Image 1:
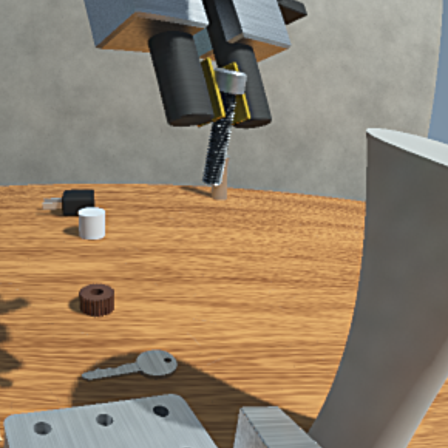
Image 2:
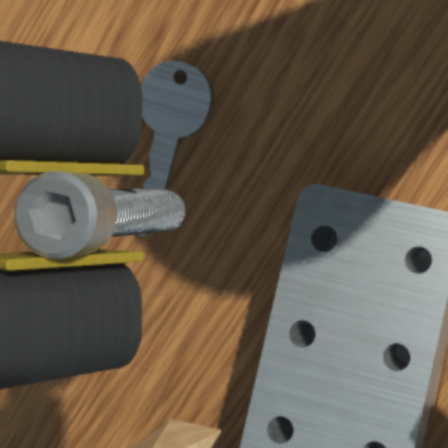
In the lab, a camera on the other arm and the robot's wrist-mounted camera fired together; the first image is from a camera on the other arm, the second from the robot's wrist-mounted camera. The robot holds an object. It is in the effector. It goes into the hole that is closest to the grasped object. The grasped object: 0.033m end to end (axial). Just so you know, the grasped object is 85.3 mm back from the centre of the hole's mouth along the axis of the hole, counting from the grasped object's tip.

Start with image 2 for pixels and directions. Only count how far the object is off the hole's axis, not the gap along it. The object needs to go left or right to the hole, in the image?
Right
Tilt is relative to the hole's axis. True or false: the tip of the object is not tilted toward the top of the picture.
False
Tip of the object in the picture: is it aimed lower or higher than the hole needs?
higher
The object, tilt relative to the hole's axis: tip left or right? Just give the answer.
left
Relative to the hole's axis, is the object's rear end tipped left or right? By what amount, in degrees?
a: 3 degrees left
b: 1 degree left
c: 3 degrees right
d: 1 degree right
c
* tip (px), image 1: (211, 182)
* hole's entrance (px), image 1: (161, 411)
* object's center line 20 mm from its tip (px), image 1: (223, 116)
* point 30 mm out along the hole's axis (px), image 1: (179, 345)
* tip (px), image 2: (165, 210)
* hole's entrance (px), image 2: (324, 238)
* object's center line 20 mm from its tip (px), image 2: (106, 213)
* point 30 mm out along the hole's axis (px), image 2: (290, 232)
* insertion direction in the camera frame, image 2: [0.17, 0.09, 0.98]
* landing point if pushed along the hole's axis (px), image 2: (310, 238)
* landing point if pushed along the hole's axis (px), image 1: (156, 405)
